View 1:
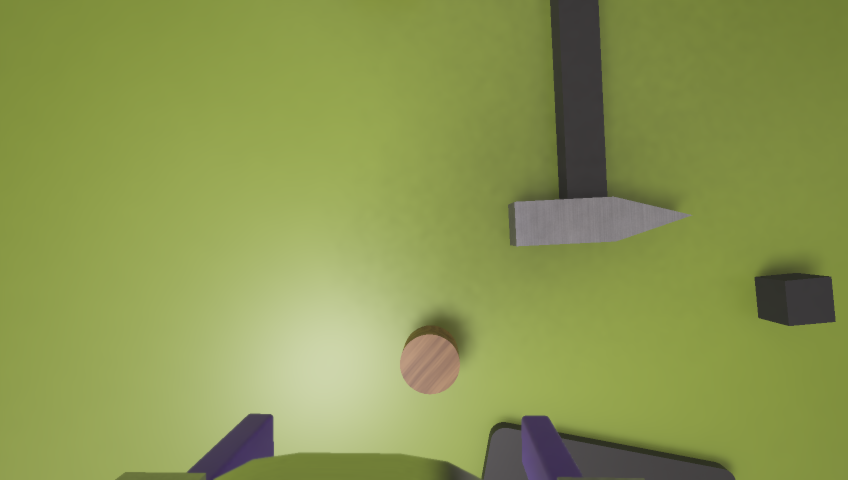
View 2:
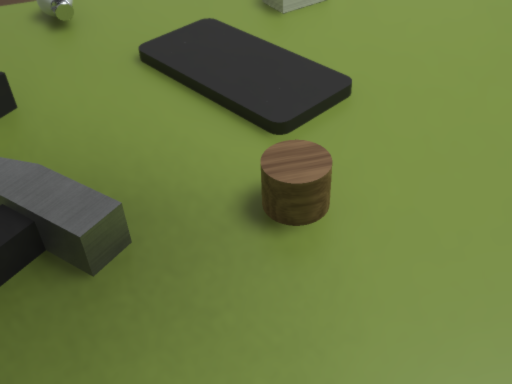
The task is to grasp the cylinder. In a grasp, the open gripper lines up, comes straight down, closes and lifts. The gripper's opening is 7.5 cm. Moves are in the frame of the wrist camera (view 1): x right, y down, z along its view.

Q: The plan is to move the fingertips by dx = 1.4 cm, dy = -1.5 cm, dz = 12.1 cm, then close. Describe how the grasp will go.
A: It slips out as the fingers close.

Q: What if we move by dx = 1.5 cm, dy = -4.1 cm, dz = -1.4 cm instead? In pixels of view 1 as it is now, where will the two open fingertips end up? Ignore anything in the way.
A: (314, 308) and (587, 308)

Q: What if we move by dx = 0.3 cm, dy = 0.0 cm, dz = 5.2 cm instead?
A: (321, 384) and (501, 384)
